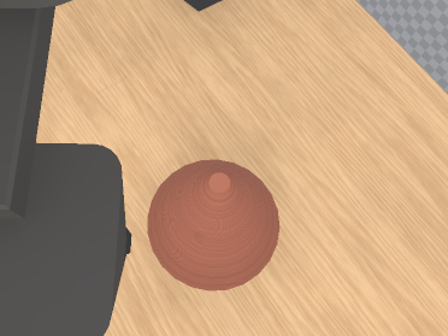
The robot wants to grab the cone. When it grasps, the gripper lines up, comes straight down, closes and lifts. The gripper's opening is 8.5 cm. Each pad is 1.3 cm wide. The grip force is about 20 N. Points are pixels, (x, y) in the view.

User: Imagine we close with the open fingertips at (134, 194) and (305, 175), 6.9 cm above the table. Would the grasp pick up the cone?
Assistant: Yes.
